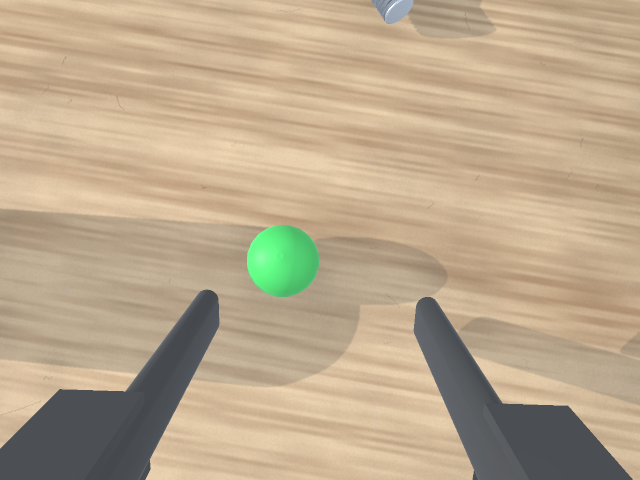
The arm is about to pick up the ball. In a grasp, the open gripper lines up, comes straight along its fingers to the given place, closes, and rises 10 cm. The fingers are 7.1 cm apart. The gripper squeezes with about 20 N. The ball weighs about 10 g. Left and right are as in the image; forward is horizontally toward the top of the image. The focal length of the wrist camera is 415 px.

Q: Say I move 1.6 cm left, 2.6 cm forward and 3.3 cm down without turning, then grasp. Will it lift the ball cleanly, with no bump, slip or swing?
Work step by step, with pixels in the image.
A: Open fingertips: (202, 253) and (359, 258)
Their height above the table: 1.4 cm
Way in: clear.
The fingers overlap it by 1.9 cm from their tips.
Width at the pads: 3.1 cm
Once gripped, the pads press on it head-on.
Weight: about 10 g
Center of mass: (283, 260)
The pads can hold that.
Answer: Yes

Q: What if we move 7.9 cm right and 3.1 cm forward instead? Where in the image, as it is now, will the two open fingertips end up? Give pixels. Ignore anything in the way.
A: (433, 228) and (621, 234)

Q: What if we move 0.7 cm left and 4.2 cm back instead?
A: (194, 436) and (399, 442)

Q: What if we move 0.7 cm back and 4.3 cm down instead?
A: (240, 327) and (393, 332)
